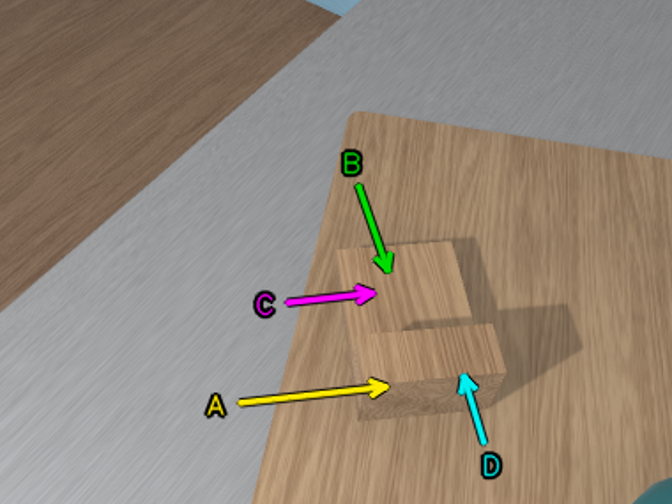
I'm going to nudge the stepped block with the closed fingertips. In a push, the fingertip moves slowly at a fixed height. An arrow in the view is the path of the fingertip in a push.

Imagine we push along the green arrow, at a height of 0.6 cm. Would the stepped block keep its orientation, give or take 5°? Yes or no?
Yes
